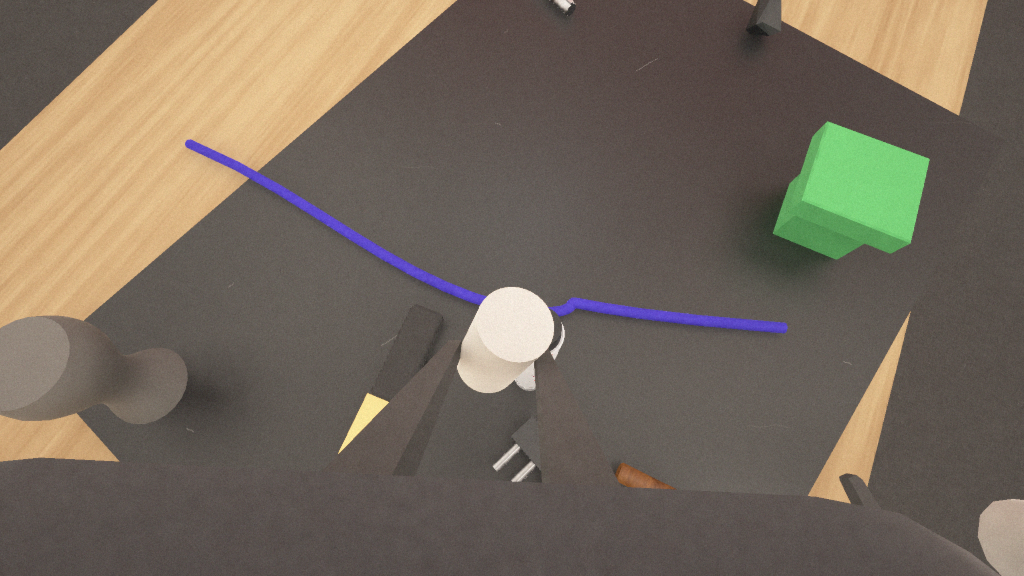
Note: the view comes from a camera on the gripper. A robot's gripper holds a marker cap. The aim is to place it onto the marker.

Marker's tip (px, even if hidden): (543, 321)
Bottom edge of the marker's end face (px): (543, 328)
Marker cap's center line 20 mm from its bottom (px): (501, 343)
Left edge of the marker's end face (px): (536, 321)
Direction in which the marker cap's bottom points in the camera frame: [-0.25, 0.40, 0.88]
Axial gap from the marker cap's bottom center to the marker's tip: 2.7 mm
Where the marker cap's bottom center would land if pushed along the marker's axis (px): (487, 363)

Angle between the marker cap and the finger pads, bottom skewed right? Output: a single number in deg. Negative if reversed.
-13.8

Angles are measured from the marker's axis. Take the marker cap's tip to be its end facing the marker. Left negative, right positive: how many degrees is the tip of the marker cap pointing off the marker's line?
-14.1°

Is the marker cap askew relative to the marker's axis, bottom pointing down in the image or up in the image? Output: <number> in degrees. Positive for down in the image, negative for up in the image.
5.3

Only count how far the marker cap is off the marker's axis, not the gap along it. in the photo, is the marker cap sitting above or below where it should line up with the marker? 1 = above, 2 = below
2
